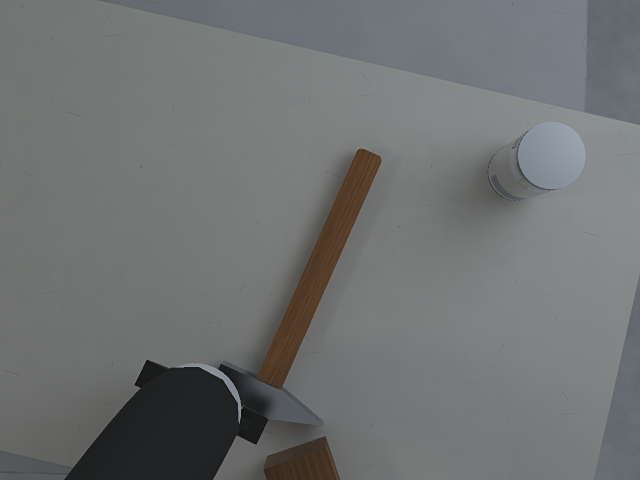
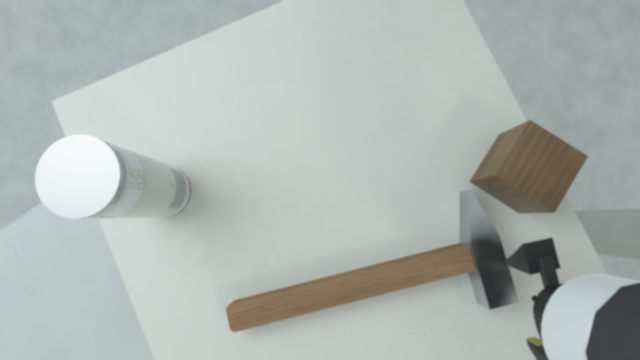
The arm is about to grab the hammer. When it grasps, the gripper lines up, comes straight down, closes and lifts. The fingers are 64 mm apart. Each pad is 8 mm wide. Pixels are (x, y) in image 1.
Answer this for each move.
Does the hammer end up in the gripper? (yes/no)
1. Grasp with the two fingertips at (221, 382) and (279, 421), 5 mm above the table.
no
